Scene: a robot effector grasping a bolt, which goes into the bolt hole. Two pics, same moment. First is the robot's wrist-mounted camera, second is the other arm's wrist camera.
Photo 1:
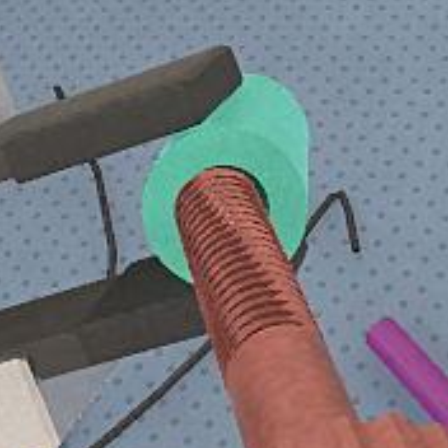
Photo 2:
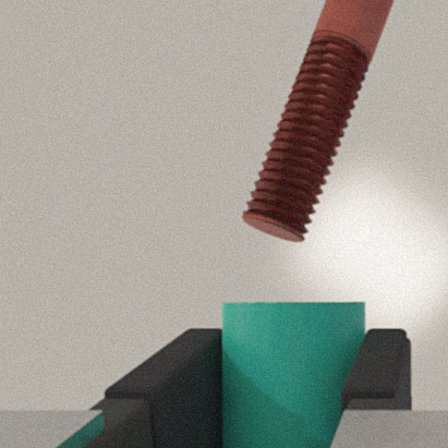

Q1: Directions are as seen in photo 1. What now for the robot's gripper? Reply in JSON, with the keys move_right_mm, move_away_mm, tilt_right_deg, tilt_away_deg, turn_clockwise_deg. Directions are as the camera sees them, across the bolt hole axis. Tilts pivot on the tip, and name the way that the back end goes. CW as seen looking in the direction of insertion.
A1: {"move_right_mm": 1.4, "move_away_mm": 4.1, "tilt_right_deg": -19, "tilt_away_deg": -10, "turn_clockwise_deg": 0}
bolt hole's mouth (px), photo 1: (224, 209)
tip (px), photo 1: (215, 204)
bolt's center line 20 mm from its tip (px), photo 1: (246, 287)
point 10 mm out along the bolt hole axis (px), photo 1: (219, 229)
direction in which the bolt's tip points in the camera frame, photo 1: [-0.26, -0.32, 0.91]
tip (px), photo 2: (272, 230)
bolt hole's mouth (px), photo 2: (295, 301)
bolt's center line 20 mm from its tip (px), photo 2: (311, 128)
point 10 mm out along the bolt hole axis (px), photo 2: (294, 244)
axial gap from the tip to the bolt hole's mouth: 13 mm
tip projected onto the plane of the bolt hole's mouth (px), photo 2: (273, 302)
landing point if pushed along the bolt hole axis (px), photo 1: (222, 180)

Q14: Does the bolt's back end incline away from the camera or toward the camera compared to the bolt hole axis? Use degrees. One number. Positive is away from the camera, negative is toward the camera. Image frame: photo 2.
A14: 5.7

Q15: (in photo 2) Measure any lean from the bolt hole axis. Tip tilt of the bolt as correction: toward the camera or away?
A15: As correction, the tip should be tilted 5.7° away from the camera.
